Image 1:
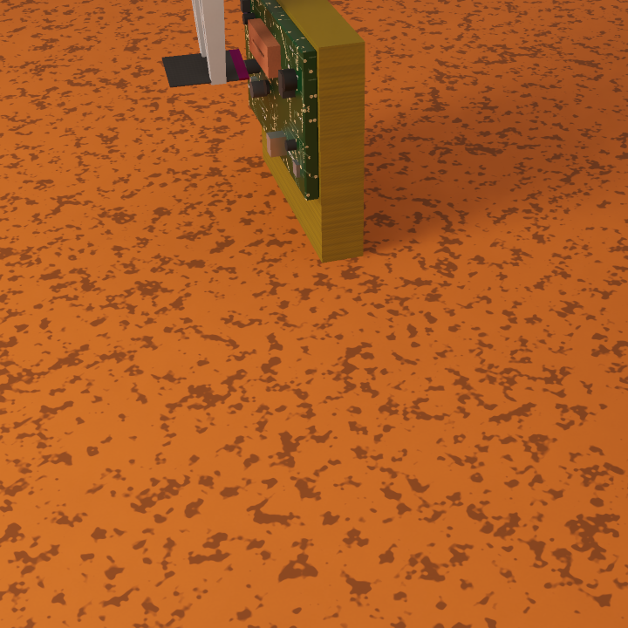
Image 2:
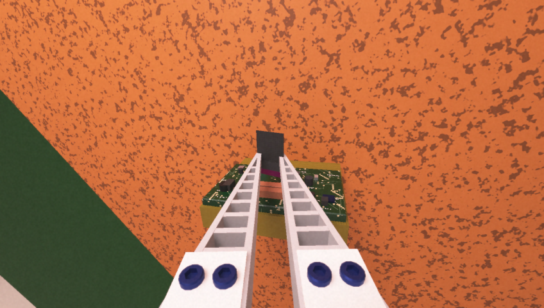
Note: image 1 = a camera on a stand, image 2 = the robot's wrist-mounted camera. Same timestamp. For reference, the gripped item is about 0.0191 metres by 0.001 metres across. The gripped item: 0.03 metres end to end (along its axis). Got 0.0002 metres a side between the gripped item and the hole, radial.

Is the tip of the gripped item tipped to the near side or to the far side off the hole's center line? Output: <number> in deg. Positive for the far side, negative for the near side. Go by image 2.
1
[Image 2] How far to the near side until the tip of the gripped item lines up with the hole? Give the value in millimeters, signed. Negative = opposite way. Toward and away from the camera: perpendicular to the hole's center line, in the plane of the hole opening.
4.9
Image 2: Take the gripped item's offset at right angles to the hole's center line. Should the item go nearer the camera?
Yes
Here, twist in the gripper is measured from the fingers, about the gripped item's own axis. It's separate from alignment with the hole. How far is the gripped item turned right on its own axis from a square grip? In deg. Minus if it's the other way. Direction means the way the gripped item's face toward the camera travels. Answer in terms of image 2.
-27
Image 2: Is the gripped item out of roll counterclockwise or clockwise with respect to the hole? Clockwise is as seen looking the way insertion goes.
Clockwise
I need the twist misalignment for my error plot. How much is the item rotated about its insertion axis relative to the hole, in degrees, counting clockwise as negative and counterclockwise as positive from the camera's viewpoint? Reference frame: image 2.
-13°
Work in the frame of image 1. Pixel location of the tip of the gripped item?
[244, 64]
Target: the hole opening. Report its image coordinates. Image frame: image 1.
[257, 48]
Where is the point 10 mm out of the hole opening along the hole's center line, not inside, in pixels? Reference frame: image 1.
[232, 51]
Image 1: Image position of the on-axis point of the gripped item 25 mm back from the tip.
[178, 70]
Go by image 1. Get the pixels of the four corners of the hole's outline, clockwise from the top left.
[251, 37], [264, 55], [264, 59], [252, 41]
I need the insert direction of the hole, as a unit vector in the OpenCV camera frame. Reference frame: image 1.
[0.96, -0.18, 0.22]
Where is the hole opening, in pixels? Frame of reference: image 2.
[272, 186]
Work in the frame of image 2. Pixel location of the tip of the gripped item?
[270, 175]
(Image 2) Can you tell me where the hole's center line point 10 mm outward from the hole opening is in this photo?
[272, 173]
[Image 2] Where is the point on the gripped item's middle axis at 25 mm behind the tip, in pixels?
[269, 139]
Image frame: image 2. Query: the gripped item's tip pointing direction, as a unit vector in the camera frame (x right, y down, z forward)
[0.01, 0.93, 0.37]
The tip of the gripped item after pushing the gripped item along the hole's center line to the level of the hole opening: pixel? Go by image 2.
[270, 183]
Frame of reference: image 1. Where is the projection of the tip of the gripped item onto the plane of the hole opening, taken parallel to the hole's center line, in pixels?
[260, 61]
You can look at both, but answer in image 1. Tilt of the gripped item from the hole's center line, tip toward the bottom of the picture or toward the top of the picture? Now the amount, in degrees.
Down, 1°
